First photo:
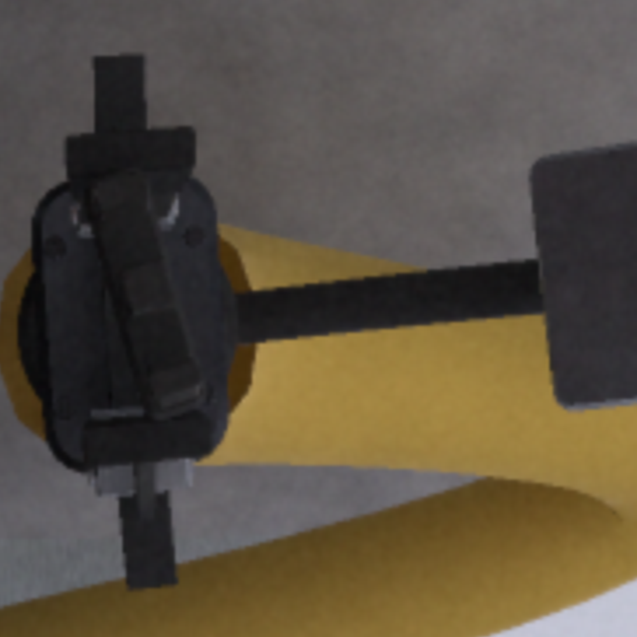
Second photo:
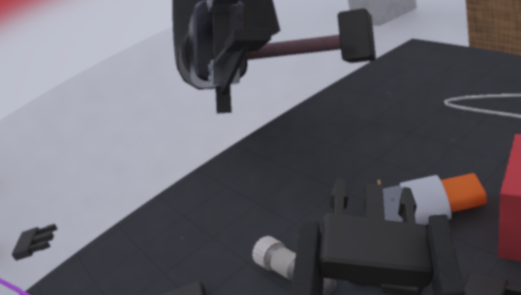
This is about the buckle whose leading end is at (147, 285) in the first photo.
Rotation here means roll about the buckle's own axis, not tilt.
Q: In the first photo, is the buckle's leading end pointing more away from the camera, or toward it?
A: Toward

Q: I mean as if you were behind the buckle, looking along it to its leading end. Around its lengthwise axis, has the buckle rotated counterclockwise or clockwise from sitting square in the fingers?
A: Clockwise

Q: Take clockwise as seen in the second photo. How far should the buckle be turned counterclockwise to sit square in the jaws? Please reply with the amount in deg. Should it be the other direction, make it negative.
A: +13
